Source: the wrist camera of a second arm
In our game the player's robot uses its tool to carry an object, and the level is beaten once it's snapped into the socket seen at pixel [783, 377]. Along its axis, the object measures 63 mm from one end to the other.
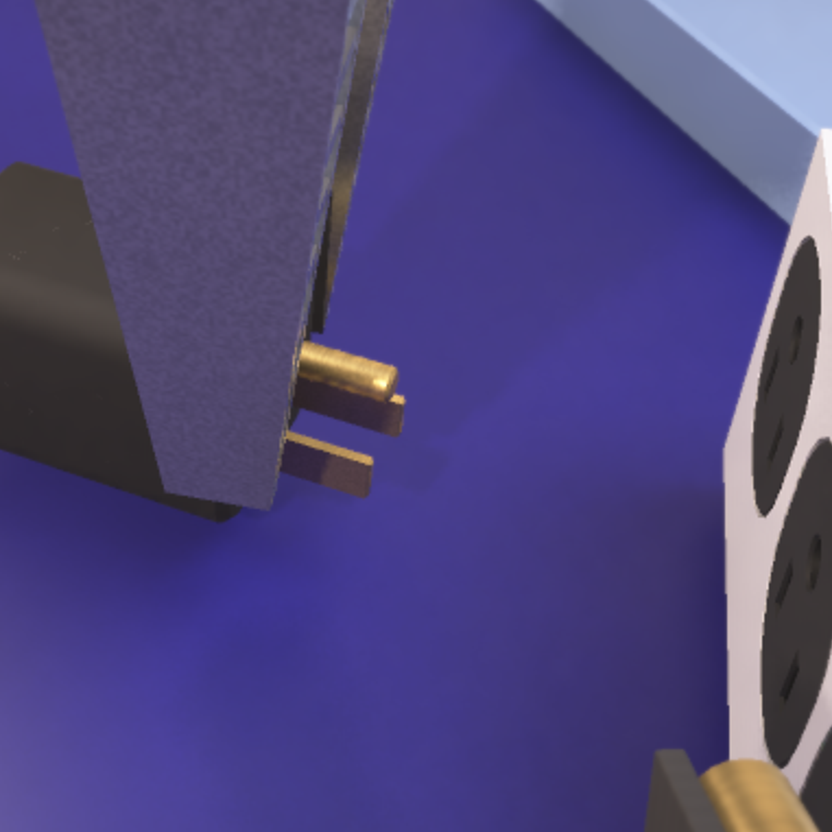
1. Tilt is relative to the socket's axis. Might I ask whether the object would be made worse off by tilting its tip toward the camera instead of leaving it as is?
Yes
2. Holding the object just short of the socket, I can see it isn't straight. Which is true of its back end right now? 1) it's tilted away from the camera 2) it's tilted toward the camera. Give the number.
1
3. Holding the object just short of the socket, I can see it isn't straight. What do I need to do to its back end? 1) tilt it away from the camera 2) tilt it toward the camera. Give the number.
2
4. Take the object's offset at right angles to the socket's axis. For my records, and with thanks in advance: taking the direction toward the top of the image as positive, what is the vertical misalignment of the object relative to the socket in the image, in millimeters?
-13.2 mm
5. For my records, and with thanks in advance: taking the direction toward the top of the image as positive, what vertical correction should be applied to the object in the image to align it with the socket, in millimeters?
+13.2 mm
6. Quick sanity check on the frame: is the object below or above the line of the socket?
Below
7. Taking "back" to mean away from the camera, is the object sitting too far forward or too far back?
too far back
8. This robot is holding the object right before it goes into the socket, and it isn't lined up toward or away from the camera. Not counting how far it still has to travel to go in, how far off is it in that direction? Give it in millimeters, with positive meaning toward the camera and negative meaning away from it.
-10.2 mm
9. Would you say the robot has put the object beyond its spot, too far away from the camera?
Yes
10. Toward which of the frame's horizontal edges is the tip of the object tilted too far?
Toward the bottom edge
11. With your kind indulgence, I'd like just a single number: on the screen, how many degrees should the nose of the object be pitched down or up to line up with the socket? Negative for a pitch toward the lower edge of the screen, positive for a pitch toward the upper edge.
+7°
